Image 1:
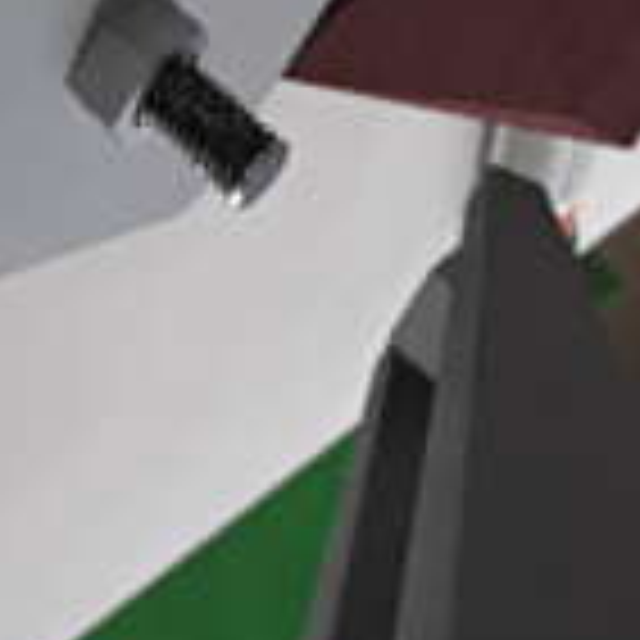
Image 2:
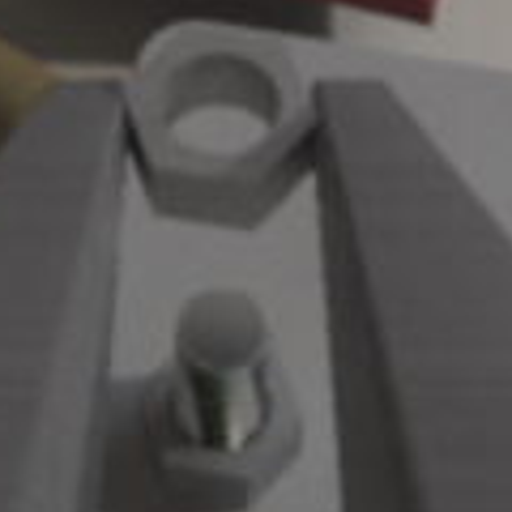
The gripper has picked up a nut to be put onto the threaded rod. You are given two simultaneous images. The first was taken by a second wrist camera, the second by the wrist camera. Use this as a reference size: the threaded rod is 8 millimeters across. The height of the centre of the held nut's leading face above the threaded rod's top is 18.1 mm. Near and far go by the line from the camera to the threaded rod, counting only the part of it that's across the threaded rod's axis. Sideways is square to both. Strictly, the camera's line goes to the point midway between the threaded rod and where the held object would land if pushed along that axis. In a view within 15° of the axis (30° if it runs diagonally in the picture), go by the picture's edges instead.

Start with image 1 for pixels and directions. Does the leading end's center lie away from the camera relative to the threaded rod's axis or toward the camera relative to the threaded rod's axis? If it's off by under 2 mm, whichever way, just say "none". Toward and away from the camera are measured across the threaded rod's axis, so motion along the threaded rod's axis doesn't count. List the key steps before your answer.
Image 1: leading end at (437, 288), threaded rod at (263, 178)
Image 2: leading end at (219, 153), threaded rod at (223, 328)
Let g be the gap along the axis, d the offset away from image 1's camera, and s the offset downward in image 1
s ≈ -3.1 mm
In image 1 it looks 18.3 mm out along the axis: 0.96 g + 0.27 d = 18.3
In image 2 it looks 13.0 mm out along the axis: 0.5 g + 0.73 d - 0.47 s = 13.0
Solving: g = 18.1 mm, d = 3.4 mm
Answer: Away
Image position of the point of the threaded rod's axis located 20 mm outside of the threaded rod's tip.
(427, 326)
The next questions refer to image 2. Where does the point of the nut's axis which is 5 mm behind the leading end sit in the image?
(219, 116)
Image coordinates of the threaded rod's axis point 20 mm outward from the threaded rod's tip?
(228, 190)
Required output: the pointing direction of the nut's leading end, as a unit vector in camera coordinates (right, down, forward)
[0.00, 0.57, 0.82]
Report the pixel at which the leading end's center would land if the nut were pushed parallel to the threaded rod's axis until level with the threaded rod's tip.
(215, 279)
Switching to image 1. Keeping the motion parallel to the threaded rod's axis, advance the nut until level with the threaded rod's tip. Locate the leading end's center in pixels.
(291, 158)
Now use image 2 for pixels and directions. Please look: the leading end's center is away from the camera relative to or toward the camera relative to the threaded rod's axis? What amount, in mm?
Away, 4.6 mm
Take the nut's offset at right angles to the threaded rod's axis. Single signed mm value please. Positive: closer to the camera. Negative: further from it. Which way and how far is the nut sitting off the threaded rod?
-4.6
